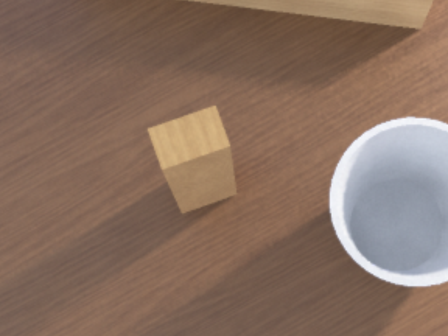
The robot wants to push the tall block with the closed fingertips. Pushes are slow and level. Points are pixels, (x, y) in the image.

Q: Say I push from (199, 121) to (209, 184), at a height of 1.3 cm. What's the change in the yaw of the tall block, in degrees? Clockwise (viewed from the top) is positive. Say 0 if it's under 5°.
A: 50
